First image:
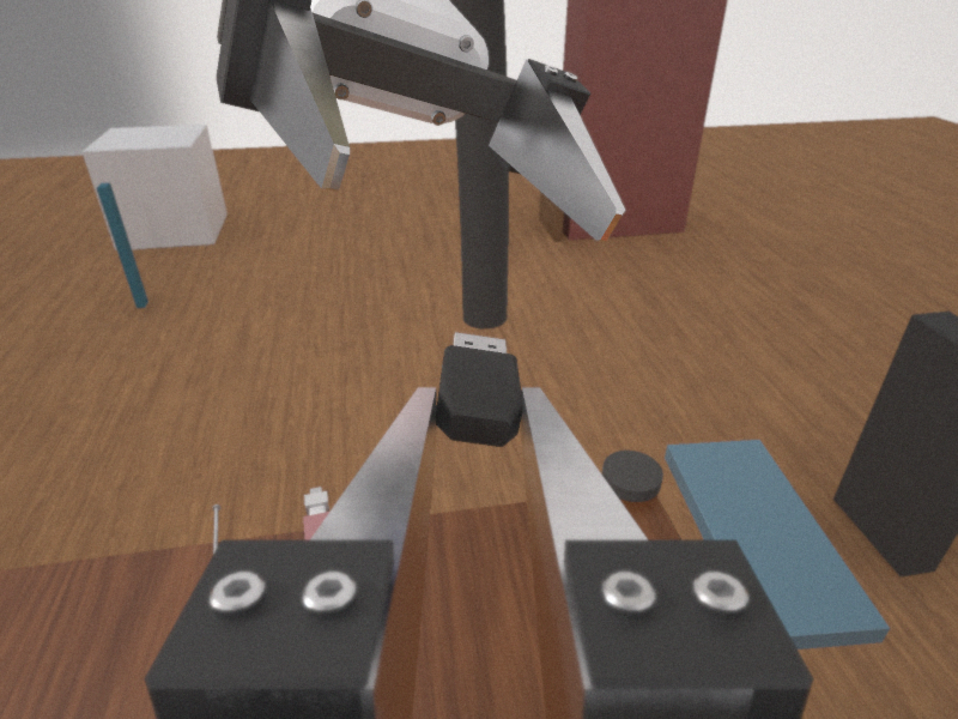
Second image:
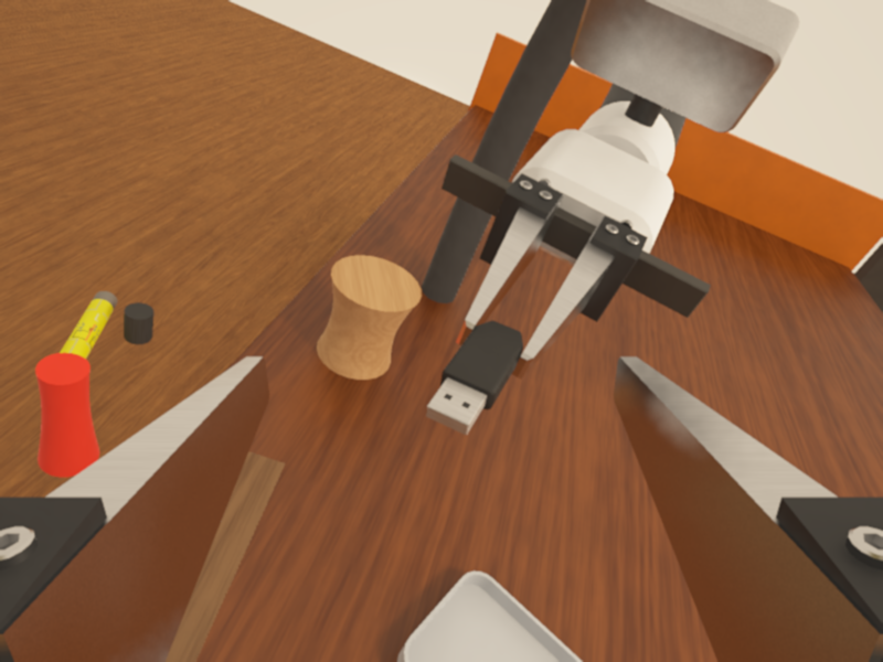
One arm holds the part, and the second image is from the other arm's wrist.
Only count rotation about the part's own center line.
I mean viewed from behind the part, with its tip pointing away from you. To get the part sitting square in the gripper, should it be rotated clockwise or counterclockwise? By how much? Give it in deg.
9 degrees counterclockwise
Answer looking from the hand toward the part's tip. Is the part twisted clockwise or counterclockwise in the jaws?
Clockwise
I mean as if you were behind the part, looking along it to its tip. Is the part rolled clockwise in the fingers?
Yes
